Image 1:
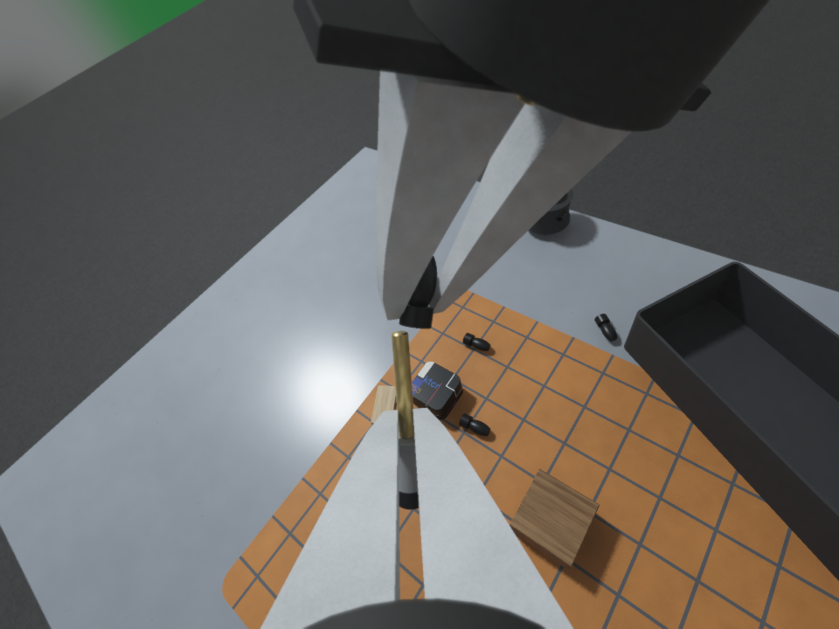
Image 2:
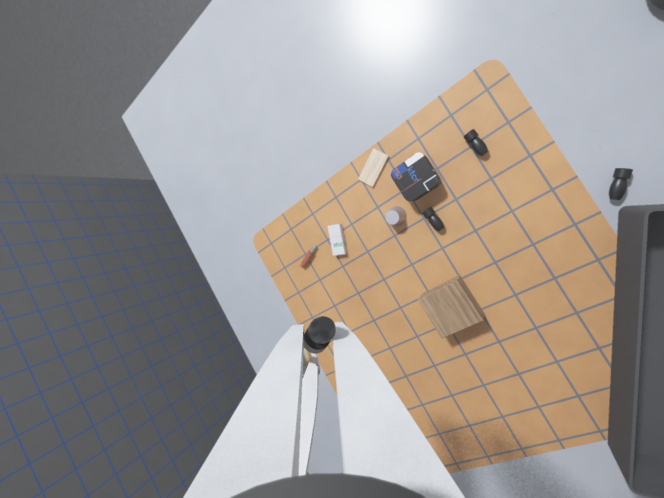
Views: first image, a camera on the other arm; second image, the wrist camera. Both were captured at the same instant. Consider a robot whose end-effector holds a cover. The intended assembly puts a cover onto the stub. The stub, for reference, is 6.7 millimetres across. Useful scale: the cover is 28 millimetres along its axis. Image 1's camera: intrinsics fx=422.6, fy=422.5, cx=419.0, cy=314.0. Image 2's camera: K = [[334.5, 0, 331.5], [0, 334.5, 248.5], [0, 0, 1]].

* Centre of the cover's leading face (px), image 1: (415,326)
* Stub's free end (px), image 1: (399,332)
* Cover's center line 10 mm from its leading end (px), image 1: (418,301)
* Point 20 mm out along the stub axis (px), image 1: (395,281)
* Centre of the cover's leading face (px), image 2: (315,340)
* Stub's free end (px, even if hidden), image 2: (302,341)
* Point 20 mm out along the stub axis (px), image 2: (298,330)
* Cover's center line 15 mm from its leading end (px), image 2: (320,332)
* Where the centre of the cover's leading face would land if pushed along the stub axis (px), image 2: (315,341)
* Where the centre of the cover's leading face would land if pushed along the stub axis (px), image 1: (415,329)
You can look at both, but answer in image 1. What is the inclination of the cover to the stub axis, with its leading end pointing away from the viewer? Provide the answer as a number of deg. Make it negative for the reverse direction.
-4
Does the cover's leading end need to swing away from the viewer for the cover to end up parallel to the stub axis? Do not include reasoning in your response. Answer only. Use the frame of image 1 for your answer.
Yes
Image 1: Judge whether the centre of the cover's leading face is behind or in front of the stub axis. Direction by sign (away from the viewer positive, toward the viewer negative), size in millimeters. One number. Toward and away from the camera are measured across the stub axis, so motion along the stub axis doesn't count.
2.6
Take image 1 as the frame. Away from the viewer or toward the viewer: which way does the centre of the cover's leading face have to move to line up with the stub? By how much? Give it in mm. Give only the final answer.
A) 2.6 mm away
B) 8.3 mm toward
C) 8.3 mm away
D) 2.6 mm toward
D
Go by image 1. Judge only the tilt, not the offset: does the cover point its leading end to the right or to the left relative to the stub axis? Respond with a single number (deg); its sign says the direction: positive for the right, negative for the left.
-11
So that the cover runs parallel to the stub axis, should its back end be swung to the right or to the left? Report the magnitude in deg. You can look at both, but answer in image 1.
11° left
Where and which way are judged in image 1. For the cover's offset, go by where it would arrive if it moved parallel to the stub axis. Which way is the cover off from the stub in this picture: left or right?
right
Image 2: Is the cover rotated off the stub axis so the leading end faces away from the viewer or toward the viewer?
Away
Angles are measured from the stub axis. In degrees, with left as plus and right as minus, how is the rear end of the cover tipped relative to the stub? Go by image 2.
-12°
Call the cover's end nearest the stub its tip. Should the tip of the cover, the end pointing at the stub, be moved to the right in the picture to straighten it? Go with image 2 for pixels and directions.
Yes
